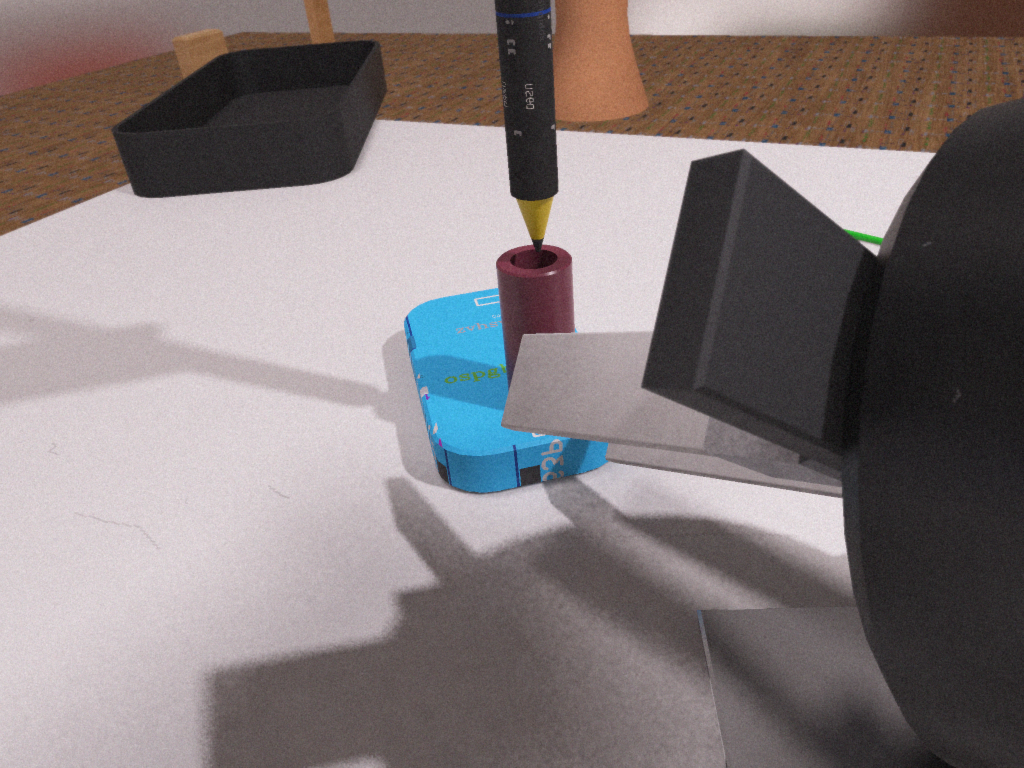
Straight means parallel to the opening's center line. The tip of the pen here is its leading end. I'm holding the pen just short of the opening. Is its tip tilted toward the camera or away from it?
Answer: Away from the camera.
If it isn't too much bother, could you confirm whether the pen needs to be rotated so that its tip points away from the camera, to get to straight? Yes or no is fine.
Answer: No
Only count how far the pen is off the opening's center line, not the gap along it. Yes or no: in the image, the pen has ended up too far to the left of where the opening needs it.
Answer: No
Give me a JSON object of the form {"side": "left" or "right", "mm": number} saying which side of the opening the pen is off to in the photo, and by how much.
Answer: {"side": "right", "mm": 1.0}
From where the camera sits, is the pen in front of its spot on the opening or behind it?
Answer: in front
